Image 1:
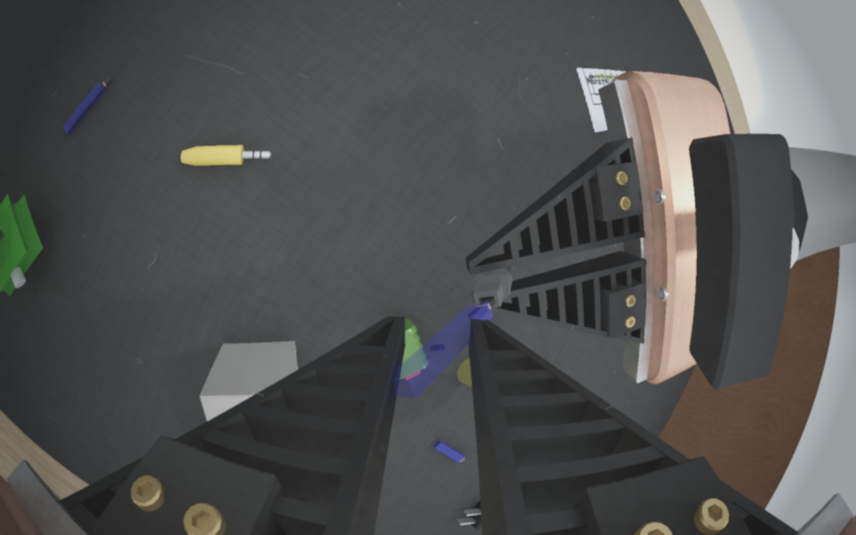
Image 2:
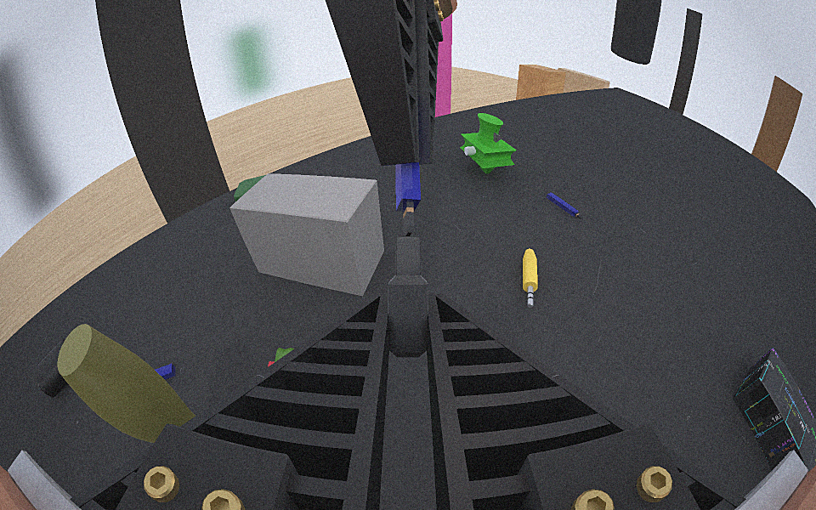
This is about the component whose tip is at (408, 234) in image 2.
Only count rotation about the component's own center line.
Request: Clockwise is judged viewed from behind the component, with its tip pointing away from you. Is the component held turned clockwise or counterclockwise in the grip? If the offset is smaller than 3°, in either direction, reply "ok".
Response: Counterclockwise
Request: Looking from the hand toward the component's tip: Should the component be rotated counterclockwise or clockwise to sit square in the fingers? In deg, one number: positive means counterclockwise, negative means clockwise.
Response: -30
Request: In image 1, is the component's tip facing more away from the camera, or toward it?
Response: Away
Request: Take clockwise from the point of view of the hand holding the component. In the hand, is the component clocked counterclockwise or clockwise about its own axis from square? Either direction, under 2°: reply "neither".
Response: Counterclockwise
